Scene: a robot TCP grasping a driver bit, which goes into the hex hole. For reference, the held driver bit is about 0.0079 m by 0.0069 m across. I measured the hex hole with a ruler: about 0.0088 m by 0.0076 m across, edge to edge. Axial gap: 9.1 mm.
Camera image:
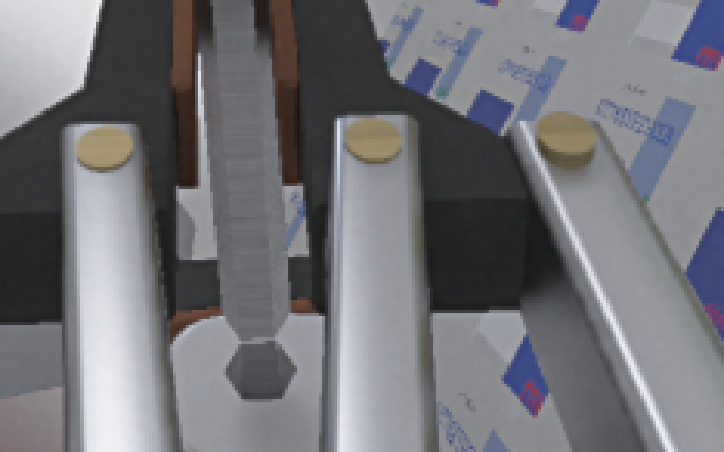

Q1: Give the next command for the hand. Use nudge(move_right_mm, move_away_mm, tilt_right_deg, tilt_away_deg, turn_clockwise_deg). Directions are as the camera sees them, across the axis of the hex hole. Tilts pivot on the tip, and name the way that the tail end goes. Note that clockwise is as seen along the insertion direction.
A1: nudge(0.0, -0.3, 0, 0, 0)
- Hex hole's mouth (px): [260, 370]
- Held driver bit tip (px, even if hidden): [256, 315]
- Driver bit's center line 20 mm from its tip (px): [247, 192]
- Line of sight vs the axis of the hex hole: 36°
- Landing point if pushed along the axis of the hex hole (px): [260, 367]
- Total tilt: 0°
